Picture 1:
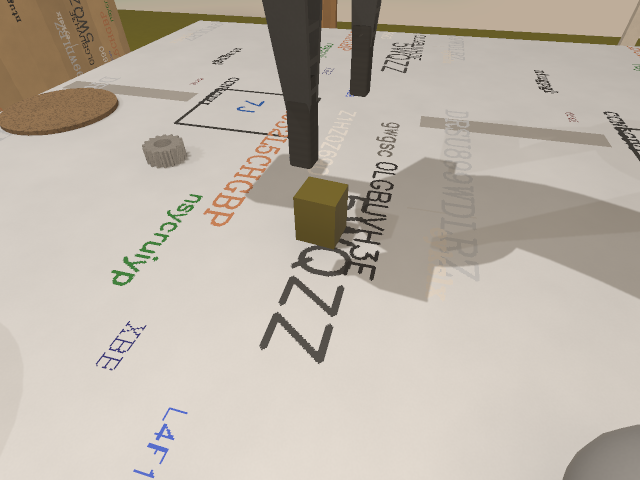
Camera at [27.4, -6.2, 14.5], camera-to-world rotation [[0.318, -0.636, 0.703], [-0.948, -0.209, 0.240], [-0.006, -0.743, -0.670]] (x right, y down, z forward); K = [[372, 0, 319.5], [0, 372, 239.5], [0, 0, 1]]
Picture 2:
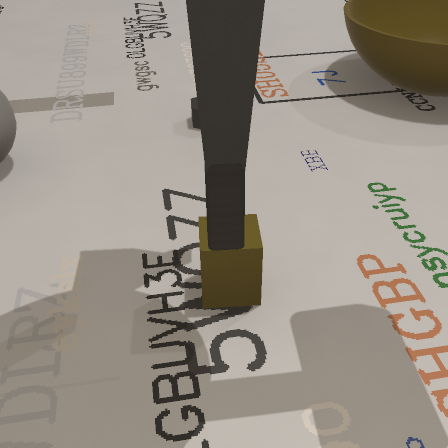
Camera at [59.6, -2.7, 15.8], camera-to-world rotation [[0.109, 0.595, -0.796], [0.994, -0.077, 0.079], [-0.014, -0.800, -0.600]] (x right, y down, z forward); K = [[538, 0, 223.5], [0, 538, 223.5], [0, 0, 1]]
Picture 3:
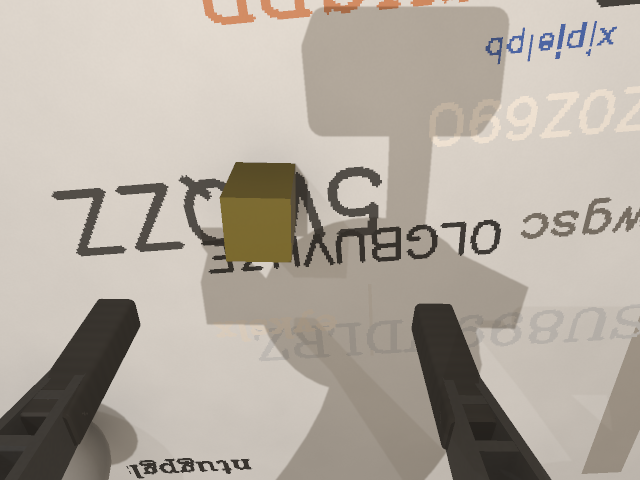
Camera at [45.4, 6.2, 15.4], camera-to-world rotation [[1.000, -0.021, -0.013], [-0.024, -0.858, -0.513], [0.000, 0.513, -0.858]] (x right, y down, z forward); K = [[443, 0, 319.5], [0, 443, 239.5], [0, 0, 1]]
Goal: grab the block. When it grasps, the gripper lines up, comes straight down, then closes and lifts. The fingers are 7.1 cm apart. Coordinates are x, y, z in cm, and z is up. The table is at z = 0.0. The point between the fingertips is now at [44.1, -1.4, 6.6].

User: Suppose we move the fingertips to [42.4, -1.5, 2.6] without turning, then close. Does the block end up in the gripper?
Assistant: Yes
